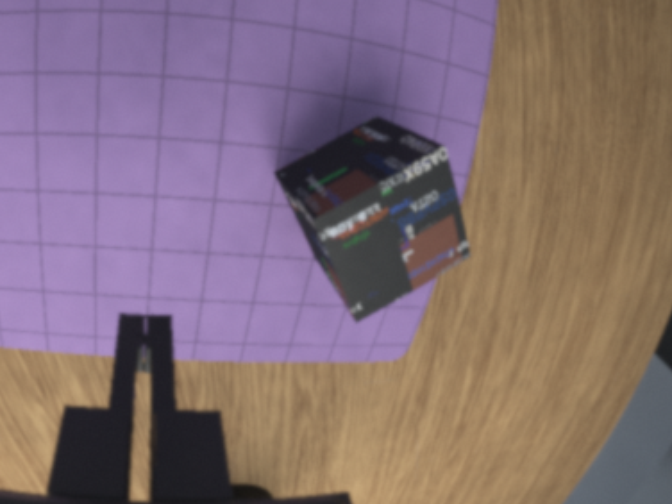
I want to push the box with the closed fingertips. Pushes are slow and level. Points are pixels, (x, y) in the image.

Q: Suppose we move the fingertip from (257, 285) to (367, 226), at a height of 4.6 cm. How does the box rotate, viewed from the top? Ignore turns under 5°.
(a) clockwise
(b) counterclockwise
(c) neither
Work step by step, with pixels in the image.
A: In the image, it goes mostly right.
The center of mass is at (371, 211). Projected to the push's height, it's at (379, 219).
The push's line passes through the center of mass.
Pushing right, through the center of mass, slides it with almost no turn.
Answer: c
